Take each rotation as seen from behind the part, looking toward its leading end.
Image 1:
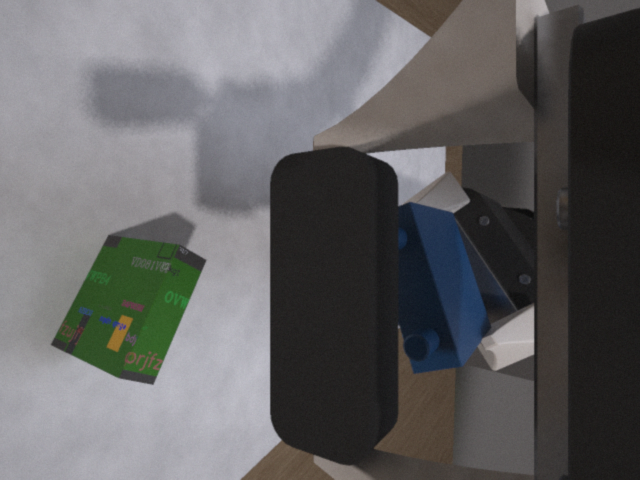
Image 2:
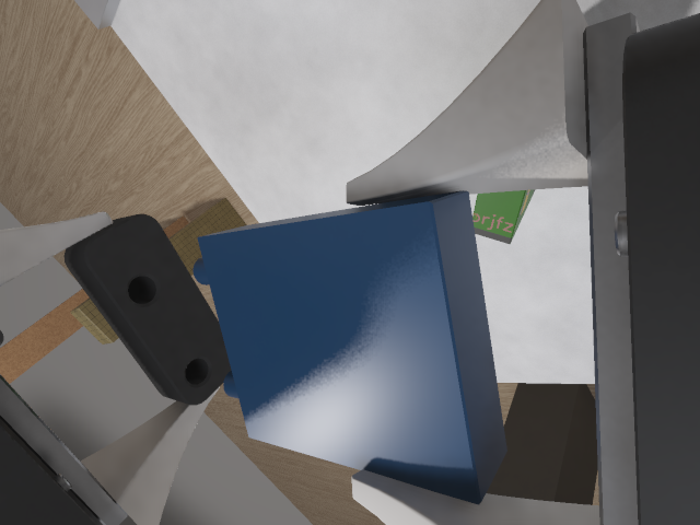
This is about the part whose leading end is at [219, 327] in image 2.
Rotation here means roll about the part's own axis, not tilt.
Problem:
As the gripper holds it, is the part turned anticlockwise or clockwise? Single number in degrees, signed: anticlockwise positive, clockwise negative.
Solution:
15
